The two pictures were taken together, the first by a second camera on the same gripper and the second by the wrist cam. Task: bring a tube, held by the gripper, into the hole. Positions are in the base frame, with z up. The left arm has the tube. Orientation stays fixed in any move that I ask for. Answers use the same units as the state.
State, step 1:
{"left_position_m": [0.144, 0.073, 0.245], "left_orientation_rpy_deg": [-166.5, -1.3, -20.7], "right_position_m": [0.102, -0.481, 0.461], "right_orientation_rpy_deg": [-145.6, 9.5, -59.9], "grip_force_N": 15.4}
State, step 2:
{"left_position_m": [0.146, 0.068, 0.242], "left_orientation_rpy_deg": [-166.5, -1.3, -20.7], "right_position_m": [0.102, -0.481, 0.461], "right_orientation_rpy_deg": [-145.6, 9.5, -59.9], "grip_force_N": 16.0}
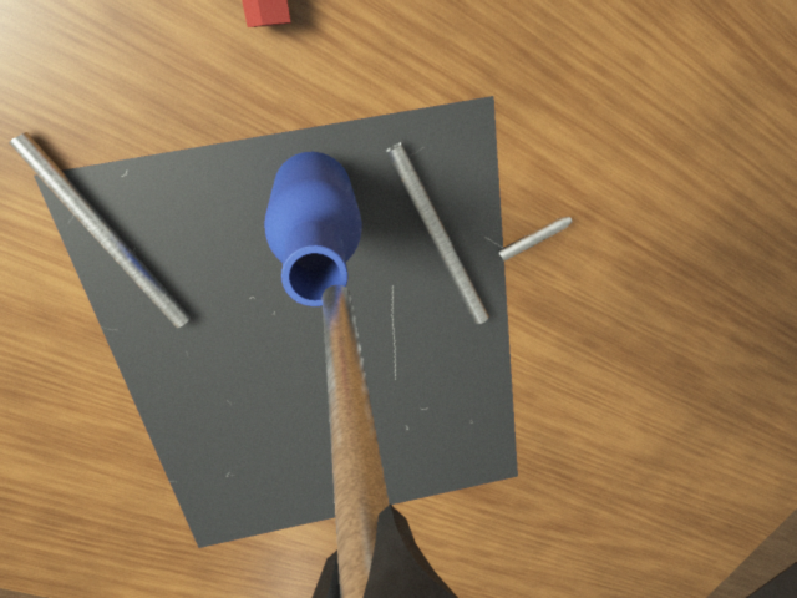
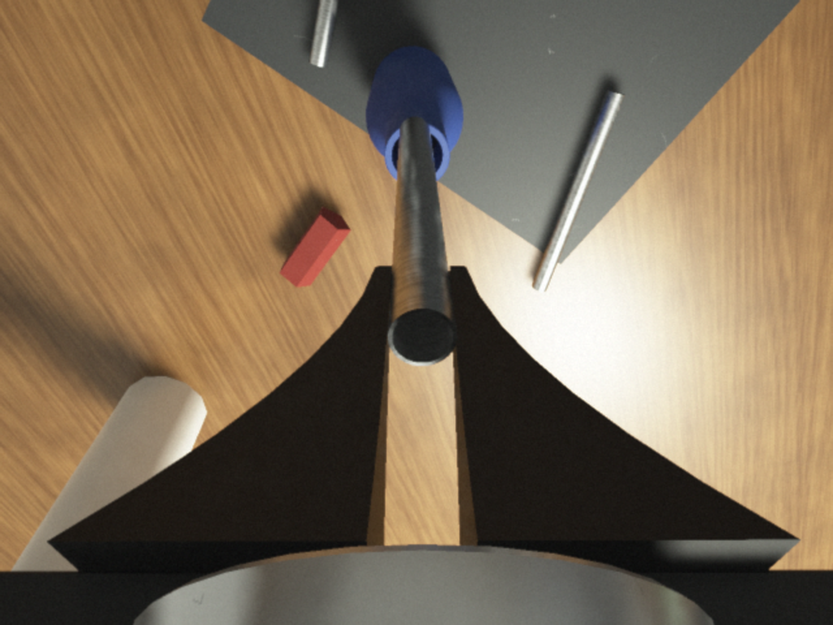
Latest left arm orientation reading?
[-166.5, -1.3, -20.7]
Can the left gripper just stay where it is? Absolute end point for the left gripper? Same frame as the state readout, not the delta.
[0.146, 0.068, 0.242]
